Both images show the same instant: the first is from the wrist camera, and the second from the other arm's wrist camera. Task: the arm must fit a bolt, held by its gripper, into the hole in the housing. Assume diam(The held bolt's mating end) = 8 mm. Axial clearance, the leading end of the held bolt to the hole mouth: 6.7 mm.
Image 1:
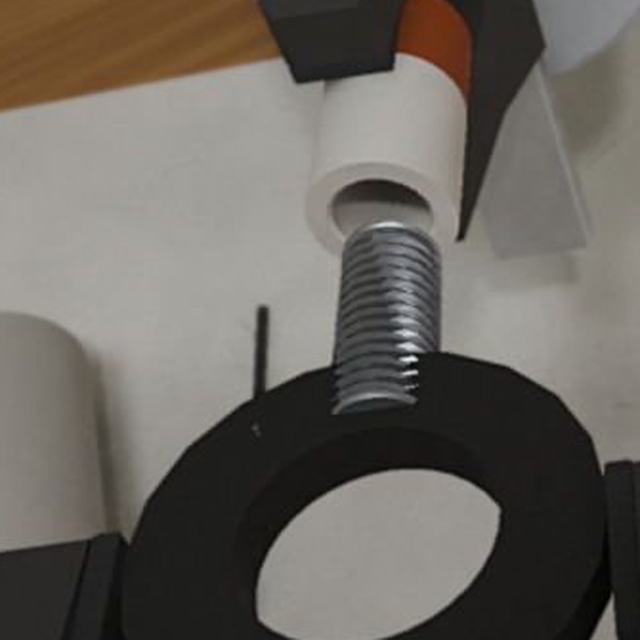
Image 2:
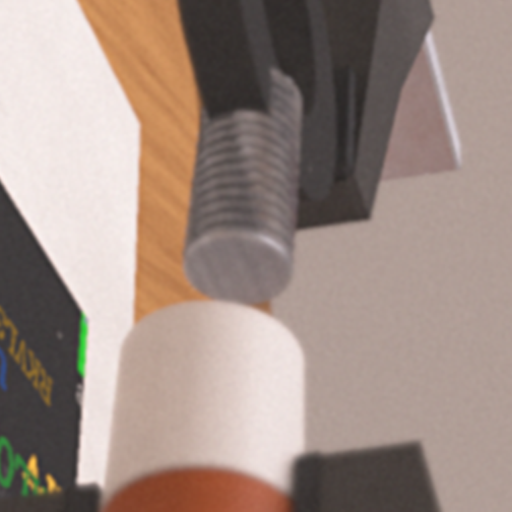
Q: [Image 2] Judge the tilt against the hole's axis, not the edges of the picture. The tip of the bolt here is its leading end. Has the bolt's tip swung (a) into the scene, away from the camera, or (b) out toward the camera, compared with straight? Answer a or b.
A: a
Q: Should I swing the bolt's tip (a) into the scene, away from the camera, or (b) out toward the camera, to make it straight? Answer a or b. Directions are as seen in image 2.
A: b
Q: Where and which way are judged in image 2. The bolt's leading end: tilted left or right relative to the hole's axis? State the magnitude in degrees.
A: left, 1°
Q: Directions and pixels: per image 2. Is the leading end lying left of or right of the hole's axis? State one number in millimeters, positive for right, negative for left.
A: 1.4
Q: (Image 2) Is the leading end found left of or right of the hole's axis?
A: right
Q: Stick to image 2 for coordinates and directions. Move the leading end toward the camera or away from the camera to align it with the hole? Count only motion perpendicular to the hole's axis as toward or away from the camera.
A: away
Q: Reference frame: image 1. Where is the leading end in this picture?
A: (392, 255)
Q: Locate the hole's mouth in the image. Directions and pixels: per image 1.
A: (382, 218)
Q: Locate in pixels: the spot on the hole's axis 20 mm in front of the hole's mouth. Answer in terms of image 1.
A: (360, 404)
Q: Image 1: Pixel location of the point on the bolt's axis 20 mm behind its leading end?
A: (382, 446)
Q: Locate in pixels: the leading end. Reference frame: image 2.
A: (237, 272)
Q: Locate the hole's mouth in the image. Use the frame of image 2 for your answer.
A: (212, 364)
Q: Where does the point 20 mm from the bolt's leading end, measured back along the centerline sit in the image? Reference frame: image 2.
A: (253, 87)
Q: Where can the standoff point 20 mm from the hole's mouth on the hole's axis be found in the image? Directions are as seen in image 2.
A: (224, 176)
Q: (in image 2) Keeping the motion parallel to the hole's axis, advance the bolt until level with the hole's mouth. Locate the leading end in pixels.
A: (234, 340)
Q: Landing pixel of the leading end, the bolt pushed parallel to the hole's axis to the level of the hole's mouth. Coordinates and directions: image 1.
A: (399, 197)
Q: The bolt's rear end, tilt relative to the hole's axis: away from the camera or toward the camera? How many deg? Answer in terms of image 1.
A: toward, 3°
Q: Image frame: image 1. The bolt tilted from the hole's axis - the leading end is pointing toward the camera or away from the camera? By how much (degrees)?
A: away, 3°
